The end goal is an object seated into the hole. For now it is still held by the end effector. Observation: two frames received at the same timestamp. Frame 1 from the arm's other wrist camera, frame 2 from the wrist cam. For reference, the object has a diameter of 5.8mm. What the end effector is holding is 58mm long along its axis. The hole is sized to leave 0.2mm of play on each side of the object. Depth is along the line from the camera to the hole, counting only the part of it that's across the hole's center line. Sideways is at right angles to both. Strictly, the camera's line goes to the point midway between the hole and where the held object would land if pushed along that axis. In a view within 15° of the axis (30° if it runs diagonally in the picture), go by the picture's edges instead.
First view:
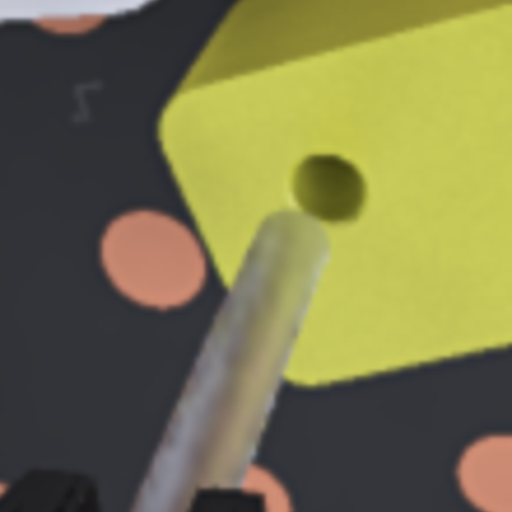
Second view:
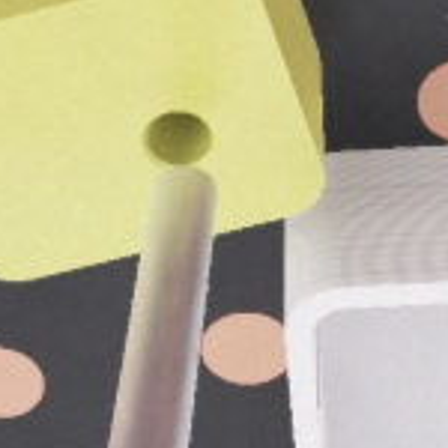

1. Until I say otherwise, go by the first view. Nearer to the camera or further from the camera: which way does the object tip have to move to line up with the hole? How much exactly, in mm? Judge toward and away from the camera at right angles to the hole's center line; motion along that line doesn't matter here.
0.7 mm nearer

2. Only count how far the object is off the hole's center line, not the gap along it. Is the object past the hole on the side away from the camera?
Yes

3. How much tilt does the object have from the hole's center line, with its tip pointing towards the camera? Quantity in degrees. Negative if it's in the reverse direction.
-4

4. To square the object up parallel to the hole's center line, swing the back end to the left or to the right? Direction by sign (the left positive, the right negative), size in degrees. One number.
+1

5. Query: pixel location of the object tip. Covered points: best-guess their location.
x=292, y=243

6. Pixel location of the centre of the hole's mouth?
x=326, y=190

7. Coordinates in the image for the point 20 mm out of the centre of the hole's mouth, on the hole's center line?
x=262, y=331

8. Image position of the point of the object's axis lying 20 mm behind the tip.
x=234, y=383

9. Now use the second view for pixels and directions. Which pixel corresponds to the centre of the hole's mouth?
x=179, y=141

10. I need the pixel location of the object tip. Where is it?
x=185, y=190

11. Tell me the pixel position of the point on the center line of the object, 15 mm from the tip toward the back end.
x=167, y=317

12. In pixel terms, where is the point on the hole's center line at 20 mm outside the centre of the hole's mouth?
x=166, y=290

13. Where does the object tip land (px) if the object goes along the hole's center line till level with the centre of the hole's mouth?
x=189, y=138

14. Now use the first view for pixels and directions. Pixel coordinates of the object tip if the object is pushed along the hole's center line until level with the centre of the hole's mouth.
x=315, y=193

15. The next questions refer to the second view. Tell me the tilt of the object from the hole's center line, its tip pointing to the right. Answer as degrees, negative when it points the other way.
+3

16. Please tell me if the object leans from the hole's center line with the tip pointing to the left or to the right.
Right
